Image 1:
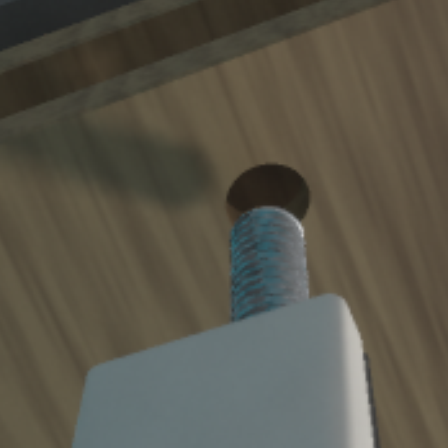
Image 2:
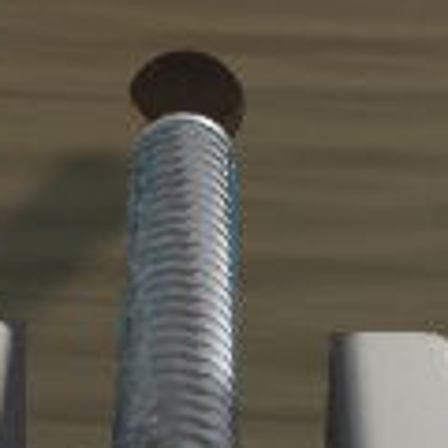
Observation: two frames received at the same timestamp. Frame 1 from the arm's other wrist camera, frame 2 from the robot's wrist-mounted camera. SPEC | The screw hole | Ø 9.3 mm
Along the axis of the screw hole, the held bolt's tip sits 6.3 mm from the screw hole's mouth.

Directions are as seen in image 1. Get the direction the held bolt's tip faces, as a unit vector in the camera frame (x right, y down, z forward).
[-0.04, -0.44, 0.90]
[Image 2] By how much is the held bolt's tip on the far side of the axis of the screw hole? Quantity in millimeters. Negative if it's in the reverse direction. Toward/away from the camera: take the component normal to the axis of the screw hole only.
1.1
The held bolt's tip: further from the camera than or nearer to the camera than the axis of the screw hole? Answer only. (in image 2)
further
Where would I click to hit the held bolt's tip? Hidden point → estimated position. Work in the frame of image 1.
(266, 235)
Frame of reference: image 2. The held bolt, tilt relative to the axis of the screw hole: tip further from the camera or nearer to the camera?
nearer
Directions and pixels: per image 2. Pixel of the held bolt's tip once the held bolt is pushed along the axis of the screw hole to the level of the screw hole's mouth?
(184, 119)
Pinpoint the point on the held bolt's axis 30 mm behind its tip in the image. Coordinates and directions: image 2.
(175, 418)
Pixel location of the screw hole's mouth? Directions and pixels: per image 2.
(185, 106)
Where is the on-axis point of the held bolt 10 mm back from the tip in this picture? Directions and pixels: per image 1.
(269, 293)
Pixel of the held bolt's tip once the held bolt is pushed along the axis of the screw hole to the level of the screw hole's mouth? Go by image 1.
(258, 205)
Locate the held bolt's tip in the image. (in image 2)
(183, 154)
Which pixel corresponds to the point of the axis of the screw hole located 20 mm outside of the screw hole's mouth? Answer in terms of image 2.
(181, 225)
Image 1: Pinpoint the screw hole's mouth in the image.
(268, 201)
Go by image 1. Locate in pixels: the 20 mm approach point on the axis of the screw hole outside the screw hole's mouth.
(298, 306)
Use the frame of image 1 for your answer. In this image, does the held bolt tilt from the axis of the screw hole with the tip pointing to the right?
yes
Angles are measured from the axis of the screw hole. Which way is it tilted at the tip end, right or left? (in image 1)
right
